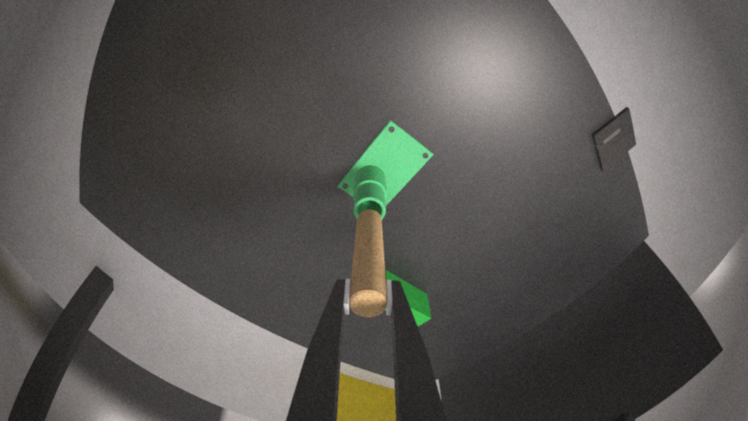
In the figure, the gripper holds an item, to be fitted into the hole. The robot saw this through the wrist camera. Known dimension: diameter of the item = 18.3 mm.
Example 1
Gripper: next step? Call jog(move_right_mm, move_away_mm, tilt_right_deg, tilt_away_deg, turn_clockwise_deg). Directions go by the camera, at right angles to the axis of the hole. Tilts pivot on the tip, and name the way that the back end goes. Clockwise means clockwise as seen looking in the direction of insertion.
jog(0.1, -2.3, 0, 8, 0)
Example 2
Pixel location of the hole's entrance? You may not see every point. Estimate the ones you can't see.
[369, 211]
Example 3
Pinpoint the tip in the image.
[369, 220]
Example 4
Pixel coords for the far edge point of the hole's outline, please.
[369, 221]
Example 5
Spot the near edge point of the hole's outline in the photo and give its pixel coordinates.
[369, 200]
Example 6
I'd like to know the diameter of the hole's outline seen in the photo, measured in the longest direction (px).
25
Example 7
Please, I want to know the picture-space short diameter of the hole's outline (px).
21
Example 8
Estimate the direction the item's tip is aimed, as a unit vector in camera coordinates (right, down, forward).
[-0.01, -0.43, 0.90]
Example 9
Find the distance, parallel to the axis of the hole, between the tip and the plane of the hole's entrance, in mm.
8.2 mm
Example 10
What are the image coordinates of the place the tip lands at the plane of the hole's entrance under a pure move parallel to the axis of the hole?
[369, 214]
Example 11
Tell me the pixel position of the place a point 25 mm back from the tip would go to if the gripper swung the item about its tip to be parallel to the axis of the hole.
[369, 241]
